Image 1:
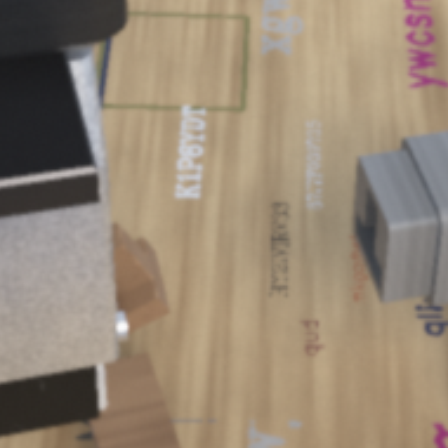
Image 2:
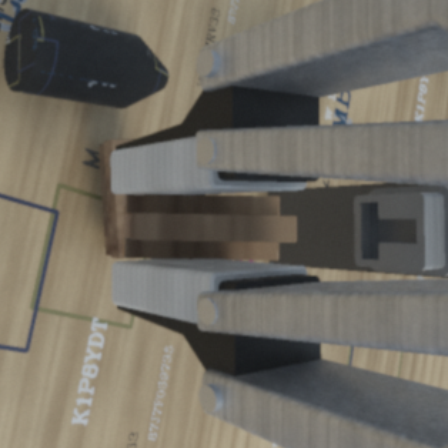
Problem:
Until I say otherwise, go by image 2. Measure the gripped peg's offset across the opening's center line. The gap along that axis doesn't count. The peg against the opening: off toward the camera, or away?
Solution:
toward the camera
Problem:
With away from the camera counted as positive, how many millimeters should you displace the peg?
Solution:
1.1 mm
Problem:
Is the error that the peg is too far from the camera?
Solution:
No
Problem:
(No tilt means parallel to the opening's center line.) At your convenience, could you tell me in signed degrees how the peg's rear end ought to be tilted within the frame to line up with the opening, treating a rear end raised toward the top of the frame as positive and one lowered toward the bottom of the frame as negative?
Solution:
-3°
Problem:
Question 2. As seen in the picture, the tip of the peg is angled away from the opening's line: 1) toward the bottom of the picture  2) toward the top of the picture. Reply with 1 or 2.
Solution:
1
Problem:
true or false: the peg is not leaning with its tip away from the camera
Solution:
true
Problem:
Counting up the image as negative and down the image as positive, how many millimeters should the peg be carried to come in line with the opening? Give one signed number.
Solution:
+1.5 mm
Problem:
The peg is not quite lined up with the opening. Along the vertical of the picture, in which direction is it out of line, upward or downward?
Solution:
Upward
